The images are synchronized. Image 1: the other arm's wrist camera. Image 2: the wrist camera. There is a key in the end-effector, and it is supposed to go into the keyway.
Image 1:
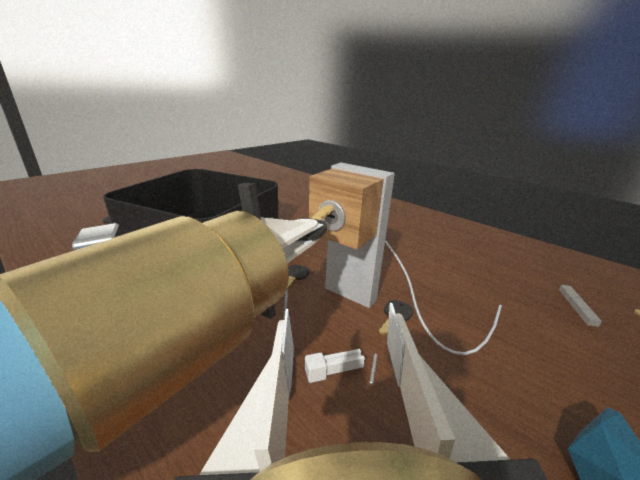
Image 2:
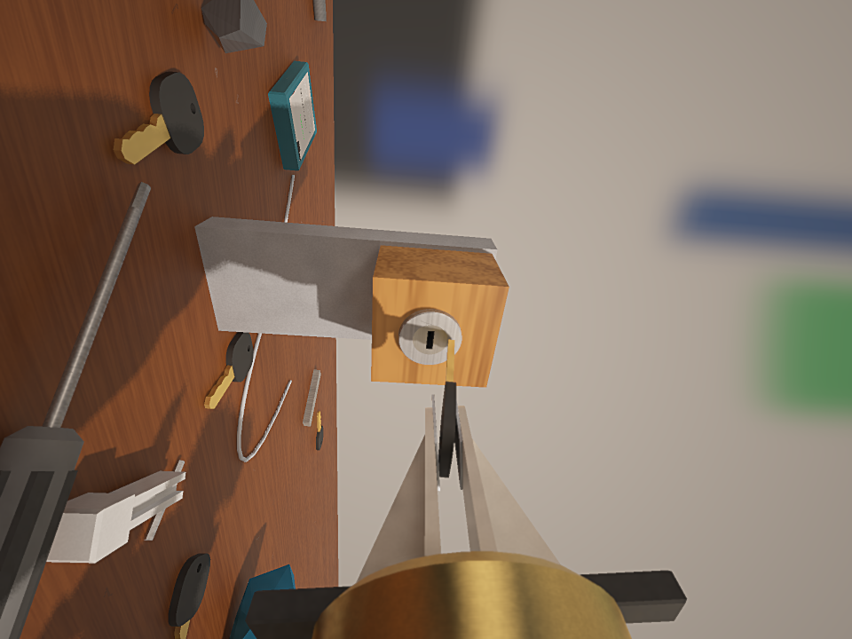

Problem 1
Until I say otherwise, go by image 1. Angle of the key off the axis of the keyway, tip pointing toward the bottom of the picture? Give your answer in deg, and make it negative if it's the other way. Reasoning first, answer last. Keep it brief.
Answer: Tip at (330, 206)
20 mm back along its center line: (319, 216)
If it were straight, that would be at (316, 213)
The difference has a component of 4.5 px toward the bottom of the picture
At about 1.28 px/mm, that's 4.5 / 1.28 = 3.5 mm
Its back end leans asin(3.5 / 20) = 10° that way, so its tip points toward the top of the picture
=> -10
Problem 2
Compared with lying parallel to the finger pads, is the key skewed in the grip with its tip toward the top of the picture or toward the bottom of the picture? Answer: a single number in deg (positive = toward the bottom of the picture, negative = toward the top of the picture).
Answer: -7
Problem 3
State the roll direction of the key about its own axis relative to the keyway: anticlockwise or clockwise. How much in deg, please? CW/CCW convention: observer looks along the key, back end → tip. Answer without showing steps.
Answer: 2 degrees anticlockwise
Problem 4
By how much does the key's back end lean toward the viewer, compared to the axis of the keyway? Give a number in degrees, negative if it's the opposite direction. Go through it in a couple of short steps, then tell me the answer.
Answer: If it were straight, the key would be seen about 38° from end-on
It's seen about 35° from end-on
Its back end leans 38 - 35 = 3° toward the viewer, so its tip points away from the viewer
=> 3
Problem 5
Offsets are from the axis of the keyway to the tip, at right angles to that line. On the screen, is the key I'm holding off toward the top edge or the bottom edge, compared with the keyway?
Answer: top
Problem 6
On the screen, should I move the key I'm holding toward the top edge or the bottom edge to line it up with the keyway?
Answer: bottom
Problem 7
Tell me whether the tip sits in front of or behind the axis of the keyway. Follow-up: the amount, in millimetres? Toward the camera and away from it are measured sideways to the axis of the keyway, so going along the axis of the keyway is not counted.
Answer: 5.0 mm in front
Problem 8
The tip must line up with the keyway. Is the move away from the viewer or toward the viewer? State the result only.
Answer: Away
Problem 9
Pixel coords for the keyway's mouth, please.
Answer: (330, 216)
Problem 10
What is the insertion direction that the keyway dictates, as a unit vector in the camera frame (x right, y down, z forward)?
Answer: [0.58, -0.35, 0.73]
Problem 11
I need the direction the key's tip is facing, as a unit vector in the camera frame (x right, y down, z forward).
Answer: [0.45, -0.48, 0.76]
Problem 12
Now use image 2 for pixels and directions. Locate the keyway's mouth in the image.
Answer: (430, 340)
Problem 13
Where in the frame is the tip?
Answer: (451, 342)
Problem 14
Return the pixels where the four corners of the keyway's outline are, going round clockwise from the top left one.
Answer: (427, 330), (434, 331), (432, 349), (425, 348)
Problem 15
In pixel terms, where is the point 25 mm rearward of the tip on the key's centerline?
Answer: (448, 389)
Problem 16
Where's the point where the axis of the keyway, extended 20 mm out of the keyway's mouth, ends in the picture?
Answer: (432, 370)
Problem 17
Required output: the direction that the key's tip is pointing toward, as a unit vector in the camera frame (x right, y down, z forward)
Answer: [0.09, -0.63, 0.77]
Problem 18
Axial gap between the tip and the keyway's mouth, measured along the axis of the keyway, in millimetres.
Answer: 1.0 mm
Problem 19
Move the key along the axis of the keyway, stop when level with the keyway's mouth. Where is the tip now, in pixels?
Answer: (450, 341)
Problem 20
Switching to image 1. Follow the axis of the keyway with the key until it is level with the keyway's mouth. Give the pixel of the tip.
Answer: (331, 206)
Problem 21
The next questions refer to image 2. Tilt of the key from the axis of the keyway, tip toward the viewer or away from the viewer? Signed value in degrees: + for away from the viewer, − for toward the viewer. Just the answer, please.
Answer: -8
